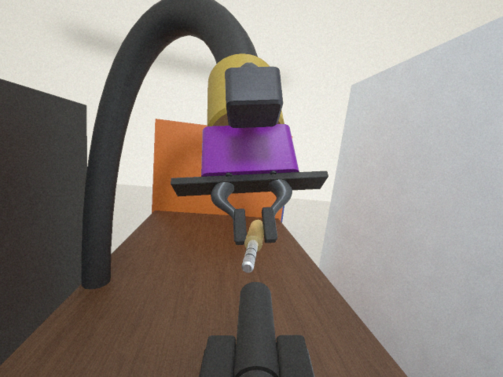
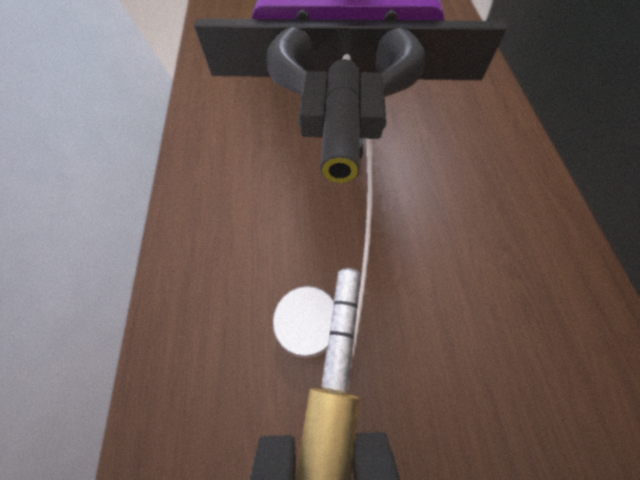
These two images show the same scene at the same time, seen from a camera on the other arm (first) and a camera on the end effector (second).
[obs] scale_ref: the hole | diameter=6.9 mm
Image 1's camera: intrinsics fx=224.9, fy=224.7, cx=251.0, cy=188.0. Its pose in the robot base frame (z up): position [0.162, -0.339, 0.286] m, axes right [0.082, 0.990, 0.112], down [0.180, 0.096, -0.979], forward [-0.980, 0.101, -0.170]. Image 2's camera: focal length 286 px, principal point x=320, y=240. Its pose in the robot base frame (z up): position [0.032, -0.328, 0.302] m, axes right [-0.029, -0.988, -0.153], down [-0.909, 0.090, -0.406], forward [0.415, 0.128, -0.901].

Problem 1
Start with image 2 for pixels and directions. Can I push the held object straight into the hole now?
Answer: Not yet. Tilt the held object's tail end 6° right and 5° to the near side, pivoting on its tip. Shift the held object 0.4 cm left and 0.9 cm to the near side. Then slide it straight in.
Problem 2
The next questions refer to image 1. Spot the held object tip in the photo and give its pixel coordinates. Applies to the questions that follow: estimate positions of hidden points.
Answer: x=247, y=268
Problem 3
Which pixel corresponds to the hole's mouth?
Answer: x=255, y=294
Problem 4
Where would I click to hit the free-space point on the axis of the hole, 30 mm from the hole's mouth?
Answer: x=255, y=252
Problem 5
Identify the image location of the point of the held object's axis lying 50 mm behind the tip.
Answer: x=256, y=232
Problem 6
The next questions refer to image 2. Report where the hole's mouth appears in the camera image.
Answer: x=339, y=170
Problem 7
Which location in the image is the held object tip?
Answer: x=350, y=271
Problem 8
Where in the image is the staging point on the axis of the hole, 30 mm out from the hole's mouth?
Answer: x=335, y=262
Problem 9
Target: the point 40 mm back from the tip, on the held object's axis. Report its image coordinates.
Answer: x=327, y=444
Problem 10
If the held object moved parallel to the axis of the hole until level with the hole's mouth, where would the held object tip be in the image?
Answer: x=351, y=189
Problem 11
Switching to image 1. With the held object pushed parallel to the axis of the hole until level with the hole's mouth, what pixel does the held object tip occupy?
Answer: x=245, y=312
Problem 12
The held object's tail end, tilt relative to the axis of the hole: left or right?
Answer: Right
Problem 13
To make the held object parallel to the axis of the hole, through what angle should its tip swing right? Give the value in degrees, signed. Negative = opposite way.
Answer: 6
